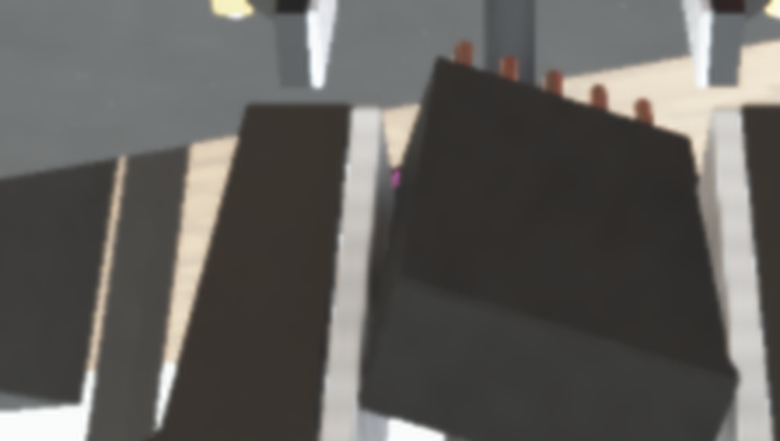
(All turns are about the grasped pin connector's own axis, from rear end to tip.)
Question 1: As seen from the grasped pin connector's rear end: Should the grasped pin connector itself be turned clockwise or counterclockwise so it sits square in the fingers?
counterclockwise
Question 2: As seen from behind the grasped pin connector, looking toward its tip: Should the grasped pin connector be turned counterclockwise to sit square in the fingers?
yes
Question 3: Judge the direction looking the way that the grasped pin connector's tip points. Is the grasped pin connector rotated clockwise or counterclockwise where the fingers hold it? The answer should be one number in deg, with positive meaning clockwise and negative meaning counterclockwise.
18.9
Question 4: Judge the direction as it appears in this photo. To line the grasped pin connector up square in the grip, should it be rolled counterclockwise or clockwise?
counterclockwise
